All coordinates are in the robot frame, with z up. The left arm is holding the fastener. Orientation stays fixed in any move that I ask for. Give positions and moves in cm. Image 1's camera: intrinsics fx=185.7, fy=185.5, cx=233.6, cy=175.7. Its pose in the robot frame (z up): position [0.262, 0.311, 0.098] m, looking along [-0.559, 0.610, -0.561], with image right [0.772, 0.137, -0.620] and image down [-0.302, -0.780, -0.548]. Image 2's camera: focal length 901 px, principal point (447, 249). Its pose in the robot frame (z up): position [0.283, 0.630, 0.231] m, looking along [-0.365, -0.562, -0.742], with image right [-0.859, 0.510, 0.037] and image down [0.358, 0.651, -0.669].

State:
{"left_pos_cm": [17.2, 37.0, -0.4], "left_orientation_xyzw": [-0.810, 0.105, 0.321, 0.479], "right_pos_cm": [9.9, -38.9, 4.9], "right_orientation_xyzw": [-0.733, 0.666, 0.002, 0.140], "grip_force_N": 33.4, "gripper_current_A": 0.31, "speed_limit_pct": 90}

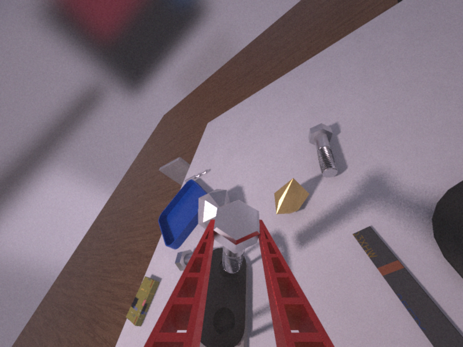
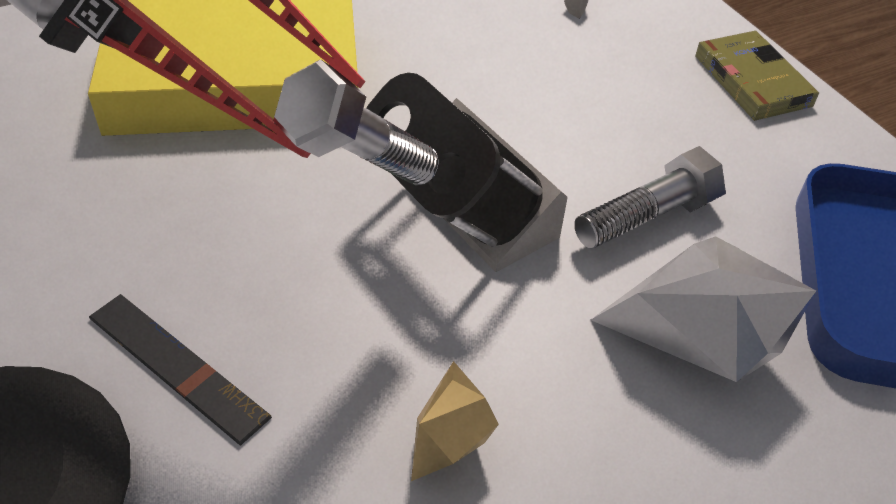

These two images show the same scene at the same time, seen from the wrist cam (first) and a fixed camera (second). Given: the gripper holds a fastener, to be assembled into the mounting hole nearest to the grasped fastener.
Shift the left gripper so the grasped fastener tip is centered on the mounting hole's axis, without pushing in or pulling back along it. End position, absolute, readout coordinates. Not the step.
[16.9, 37.1, -0.2]
